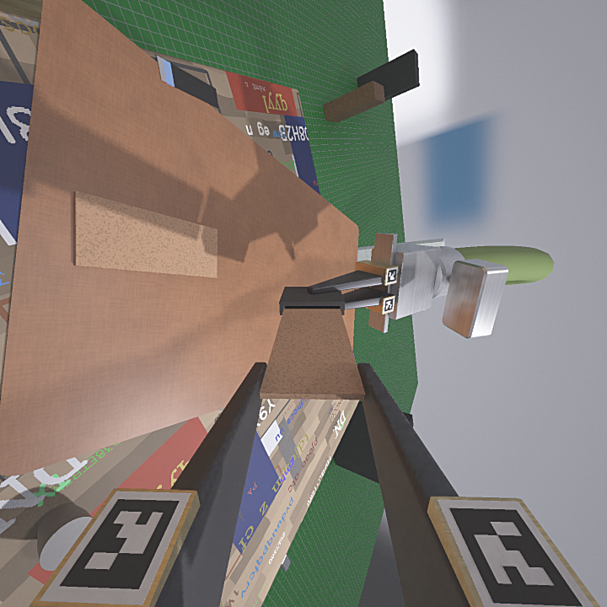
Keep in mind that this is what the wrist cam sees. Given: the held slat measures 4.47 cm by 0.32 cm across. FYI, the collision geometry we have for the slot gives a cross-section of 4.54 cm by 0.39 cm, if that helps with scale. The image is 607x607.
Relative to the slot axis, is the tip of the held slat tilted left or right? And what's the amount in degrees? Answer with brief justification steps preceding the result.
Tip at (311, 310)
50 mm back along its center line: (311, 340)
If it were straight, that would be at (311, 340)
The difference has a component of 0.0 px right
At about 1.64 px/mm, that's 0.0 / 1.64 = 0.0 mm
Its tail end leans asin(0.0 / 50) = 0° that way
Answer: 0°
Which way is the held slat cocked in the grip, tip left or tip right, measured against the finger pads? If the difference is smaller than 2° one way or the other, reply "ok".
ok
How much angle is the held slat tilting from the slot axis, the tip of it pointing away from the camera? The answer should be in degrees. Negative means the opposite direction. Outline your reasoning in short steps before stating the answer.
If it were straight, the held slat would be seen about 21° from end-on
It's seen about 21° from end-on
Its tail end leans 21 - 21 = 0°
Answer: 0
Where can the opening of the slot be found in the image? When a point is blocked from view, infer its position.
(311, 308)
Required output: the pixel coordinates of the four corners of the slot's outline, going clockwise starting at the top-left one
(284, 306), (339, 306), (339, 310), (284, 310)
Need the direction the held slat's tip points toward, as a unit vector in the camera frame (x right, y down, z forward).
[0.03, -0.34, 0.94]
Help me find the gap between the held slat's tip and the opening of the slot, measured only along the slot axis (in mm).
5.9 mm
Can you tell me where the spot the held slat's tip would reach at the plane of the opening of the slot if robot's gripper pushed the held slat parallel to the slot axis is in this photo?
(311, 308)
